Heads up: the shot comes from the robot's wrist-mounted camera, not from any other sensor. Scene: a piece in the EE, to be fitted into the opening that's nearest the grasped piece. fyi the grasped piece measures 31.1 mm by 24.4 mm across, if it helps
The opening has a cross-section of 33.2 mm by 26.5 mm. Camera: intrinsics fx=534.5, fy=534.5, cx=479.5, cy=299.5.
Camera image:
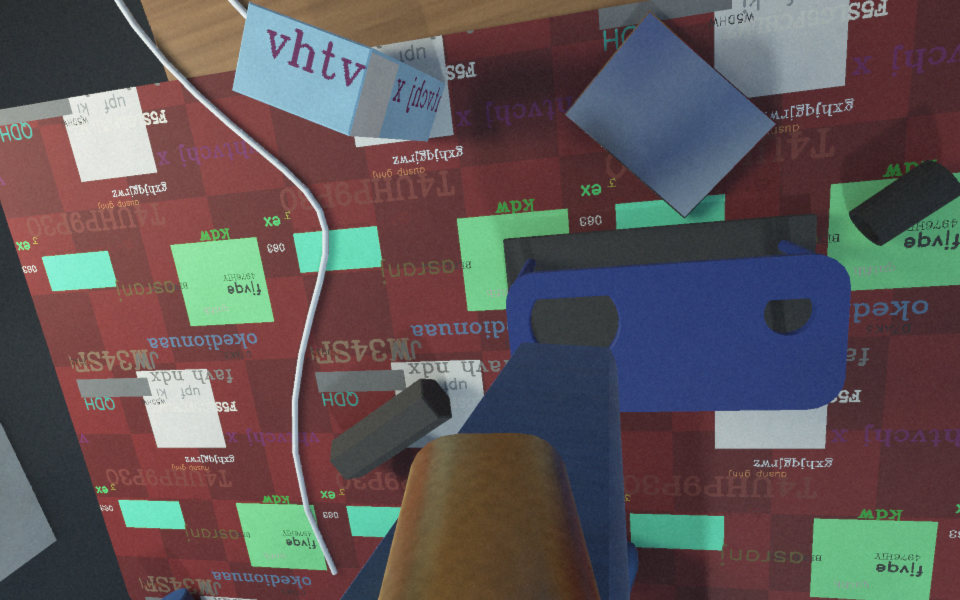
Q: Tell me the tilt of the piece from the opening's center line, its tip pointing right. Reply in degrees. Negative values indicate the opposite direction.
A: 3
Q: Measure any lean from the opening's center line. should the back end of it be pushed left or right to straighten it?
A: right
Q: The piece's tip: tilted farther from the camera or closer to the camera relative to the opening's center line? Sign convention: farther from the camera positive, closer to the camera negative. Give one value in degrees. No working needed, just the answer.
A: 6
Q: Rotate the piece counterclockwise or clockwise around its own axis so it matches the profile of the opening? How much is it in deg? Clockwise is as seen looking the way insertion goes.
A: counterclockwise, 5 degrees
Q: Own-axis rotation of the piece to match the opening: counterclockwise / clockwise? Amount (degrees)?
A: counterclockwise, 5 degrees
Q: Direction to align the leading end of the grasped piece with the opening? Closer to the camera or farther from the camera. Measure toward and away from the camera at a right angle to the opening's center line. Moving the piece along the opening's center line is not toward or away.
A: closer
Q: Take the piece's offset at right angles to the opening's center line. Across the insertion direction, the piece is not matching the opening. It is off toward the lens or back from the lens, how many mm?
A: Back from the lens, 1.2 mm.
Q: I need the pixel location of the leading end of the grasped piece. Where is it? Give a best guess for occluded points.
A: [563, 372]
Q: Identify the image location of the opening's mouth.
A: [574, 323]
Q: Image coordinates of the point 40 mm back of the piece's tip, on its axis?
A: [549, 421]
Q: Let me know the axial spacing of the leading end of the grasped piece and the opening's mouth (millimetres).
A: 45.7 mm
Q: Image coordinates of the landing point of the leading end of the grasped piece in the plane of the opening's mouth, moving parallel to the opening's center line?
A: [568, 325]
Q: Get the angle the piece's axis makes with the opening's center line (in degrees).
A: 7 degrees
